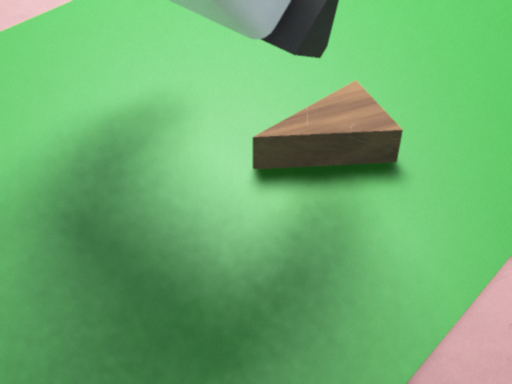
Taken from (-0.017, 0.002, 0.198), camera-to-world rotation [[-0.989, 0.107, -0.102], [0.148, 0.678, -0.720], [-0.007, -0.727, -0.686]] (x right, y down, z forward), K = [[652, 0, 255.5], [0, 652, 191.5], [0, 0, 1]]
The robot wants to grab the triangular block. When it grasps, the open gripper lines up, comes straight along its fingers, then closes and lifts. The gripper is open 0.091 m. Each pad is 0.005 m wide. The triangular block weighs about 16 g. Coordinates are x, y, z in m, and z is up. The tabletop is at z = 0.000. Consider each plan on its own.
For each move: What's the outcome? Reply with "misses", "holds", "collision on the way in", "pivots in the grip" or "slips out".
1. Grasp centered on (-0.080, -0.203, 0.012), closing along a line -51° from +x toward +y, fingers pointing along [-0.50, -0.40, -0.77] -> holds
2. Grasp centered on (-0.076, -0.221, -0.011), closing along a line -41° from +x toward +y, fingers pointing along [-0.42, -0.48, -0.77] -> collision on the way in
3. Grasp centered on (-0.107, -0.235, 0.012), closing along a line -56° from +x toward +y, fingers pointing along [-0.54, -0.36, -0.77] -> holds
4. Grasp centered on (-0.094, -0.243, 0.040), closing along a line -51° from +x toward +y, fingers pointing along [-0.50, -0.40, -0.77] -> misses
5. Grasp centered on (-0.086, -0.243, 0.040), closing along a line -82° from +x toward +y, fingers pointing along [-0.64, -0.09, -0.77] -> misses
